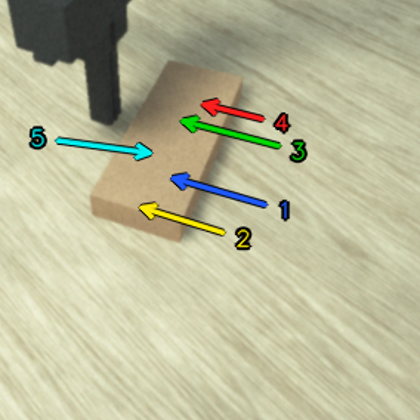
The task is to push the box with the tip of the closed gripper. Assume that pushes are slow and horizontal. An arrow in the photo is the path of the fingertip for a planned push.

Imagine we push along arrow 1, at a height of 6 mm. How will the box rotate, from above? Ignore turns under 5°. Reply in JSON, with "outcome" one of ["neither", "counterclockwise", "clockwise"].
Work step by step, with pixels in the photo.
The push goes from (264, 204) to (173, 178).
In the photo, it goes mostly left.
The center of mass is at (173, 140). Projected to the push's height, it's at (173, 145).
The push's line passes below the center of mass.
Pushing left, below the center of mass, turns it clockwise.
Answer: {"outcome": "clockwise"}
